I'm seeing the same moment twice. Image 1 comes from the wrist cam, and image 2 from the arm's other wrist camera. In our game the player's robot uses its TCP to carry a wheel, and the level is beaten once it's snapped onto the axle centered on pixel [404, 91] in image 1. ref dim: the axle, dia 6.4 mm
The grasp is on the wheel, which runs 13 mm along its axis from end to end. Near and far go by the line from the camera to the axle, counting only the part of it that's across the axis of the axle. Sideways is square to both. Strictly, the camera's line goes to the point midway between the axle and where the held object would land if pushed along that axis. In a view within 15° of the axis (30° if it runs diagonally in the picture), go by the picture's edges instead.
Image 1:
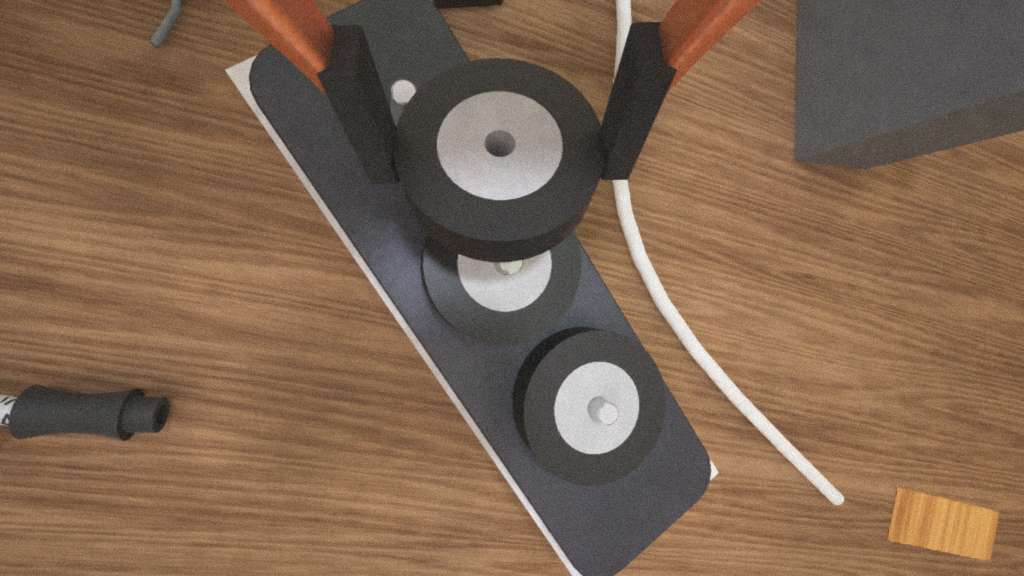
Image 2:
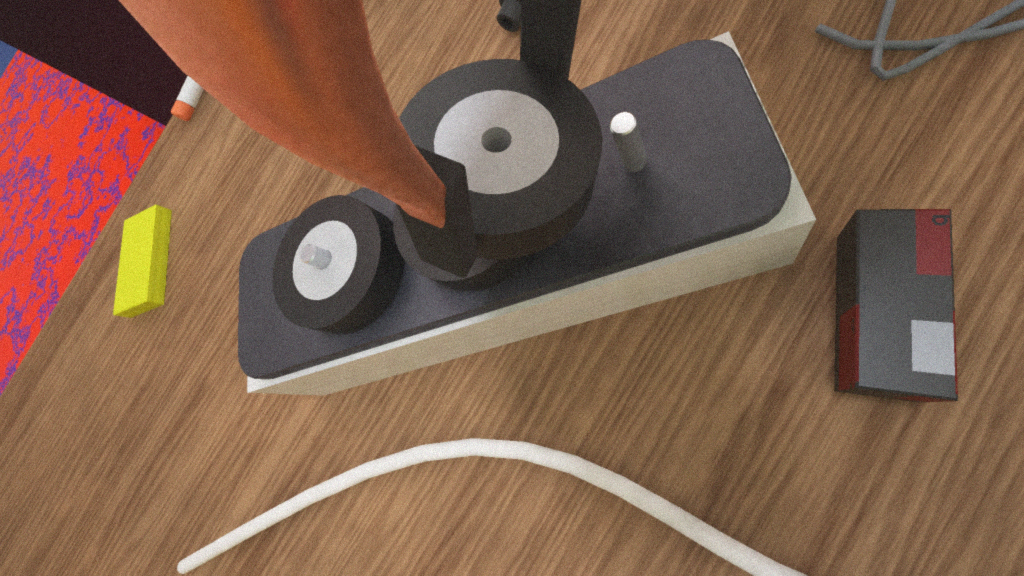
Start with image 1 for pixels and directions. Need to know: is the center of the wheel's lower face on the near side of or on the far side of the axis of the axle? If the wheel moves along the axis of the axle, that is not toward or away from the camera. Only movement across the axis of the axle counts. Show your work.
Image 1: bottom at (499, 175), axle at (404, 91)
Image 2: bottom at (500, 174), axle at (622, 122)
Let g be the gap along the axis, d the offset away from image 1's camera, and s the offset to the right in image 1
s ≈ 28.5 mm
In image 1 it looks -15.2 mm out along the axis: 0.38 g + 0.88 d - 0.27 s = -15.2
In image 2 it looks -0.4 mm out along the axis: 0.56 g - 0.67 d - 0.48 s = -0.4
Solving: g = 8.9 mm, d = -12.4 mm
Answer: near side
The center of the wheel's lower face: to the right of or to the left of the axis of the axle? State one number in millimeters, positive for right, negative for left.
28.5
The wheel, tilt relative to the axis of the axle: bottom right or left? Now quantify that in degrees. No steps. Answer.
right, 17°
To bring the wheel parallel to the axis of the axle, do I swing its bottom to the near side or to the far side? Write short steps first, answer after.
If it were straight, the wheel would be seen about 19° from end-on
It's seen about 30° from end-on
Its upper end leans 30 - 19 = 11° to the far side, so its bottom points to the near side
Answer: far side
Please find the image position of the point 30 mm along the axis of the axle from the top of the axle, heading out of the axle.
(408, 26)
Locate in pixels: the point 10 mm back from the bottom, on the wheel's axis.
(499, 152)
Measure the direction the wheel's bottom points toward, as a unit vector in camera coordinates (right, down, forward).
[-0.03, 0.30, 0.95]
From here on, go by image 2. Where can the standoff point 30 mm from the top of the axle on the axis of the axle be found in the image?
(593, 33)
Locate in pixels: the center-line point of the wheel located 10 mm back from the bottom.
(497, 149)
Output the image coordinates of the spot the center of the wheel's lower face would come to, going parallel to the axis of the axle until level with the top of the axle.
(514, 190)
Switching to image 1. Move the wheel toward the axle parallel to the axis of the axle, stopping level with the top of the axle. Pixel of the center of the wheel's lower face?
(491, 183)
